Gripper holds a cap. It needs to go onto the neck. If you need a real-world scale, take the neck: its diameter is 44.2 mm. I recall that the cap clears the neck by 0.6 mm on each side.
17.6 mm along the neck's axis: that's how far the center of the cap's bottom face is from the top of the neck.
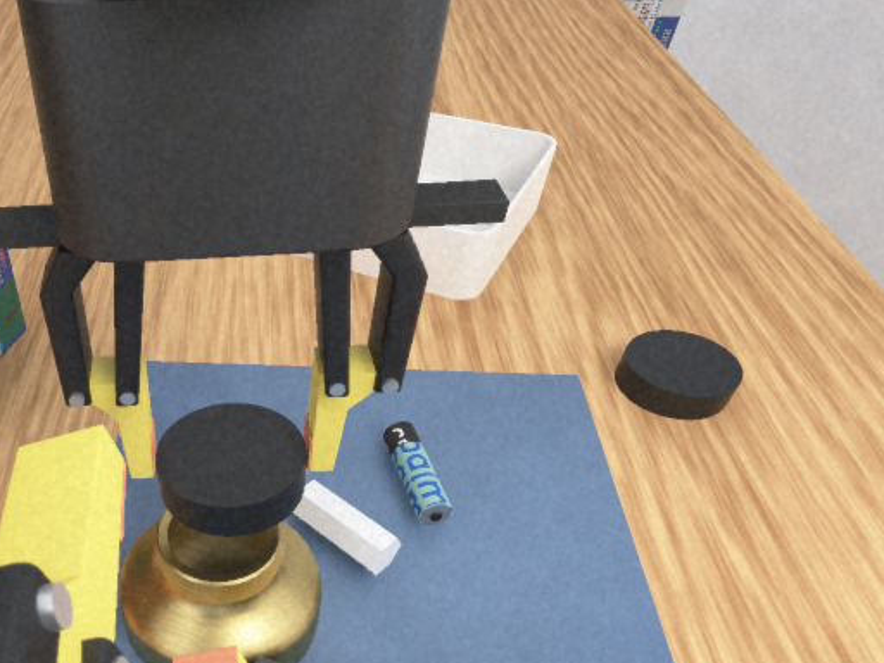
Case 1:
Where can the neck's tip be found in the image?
(218, 532)
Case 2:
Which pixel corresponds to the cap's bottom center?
(232, 482)
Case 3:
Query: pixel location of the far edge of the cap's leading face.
(231, 433)
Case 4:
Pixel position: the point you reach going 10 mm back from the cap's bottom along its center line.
(230, 461)
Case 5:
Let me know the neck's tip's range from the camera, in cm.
27.5 cm
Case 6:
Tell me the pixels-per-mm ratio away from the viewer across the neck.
2.2
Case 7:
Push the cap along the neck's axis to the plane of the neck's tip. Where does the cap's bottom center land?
(232, 515)
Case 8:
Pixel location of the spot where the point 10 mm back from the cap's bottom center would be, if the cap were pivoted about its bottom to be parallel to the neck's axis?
(232, 461)
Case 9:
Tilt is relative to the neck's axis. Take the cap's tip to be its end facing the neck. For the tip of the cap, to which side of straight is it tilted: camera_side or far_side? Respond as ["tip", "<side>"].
["tip", "camera_side"]
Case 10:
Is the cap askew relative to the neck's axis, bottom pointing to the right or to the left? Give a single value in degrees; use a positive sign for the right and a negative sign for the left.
+2.8
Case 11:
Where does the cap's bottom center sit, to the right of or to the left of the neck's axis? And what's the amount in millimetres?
Right, 4.9 mm
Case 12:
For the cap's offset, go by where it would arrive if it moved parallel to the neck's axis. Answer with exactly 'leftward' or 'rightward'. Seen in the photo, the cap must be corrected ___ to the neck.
leftward
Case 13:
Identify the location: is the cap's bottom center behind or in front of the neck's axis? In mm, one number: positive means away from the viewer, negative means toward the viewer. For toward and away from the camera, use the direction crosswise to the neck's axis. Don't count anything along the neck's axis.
+7.9
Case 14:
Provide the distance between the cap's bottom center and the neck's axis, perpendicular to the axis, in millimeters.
9.3 mm
